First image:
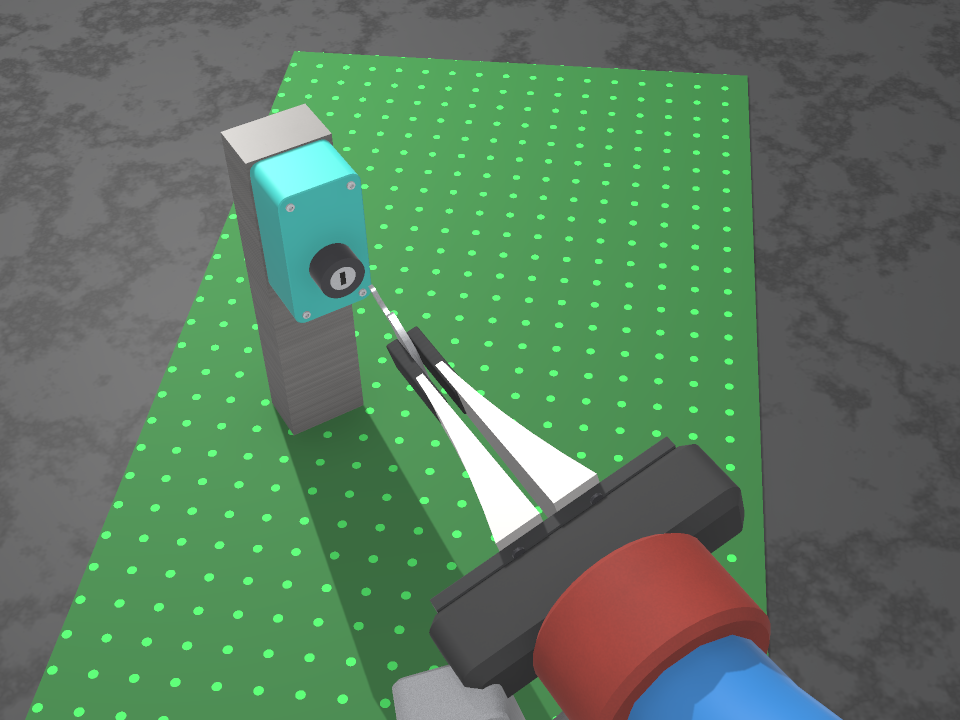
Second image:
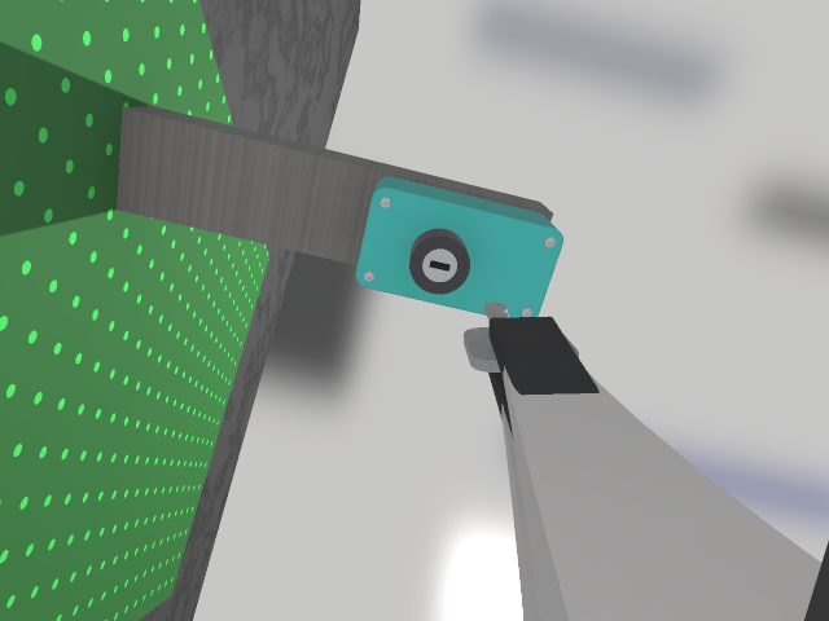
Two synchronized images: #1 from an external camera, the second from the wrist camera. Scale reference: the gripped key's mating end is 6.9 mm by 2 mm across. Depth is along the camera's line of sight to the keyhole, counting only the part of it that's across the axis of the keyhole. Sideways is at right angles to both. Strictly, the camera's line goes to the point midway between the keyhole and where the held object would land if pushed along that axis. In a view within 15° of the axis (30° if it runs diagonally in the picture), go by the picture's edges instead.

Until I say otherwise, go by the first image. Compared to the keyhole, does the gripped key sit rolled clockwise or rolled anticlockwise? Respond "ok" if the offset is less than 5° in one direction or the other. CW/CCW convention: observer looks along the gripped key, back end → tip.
Anticlockwise

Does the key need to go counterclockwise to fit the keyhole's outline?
No

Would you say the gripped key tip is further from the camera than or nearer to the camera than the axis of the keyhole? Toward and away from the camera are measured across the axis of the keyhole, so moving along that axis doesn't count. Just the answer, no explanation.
Nearer

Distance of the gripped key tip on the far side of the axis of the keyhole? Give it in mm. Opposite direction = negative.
-15.3
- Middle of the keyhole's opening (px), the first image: (343, 278)
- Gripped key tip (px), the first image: (370, 286)
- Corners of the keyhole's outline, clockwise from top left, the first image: (339, 273), (344, 271), (346, 283), (341, 285)
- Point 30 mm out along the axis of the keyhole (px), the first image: (373, 316)
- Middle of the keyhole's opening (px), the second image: (439, 265)
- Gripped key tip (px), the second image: (493, 305)
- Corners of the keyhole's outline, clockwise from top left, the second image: (430, 260), (450, 264), (448, 271), (429, 266)
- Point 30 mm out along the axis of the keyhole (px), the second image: (443, 292)
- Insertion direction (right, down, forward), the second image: [0.00, -0.36, 0.93]
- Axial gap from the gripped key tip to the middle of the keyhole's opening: 29.2 mm
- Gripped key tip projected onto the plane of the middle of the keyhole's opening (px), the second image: (483, 277)
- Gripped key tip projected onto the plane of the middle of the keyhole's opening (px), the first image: (340, 249)

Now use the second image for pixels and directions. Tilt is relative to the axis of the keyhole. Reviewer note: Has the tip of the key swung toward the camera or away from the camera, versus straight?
The tip has swung 4.9° away from the camera.
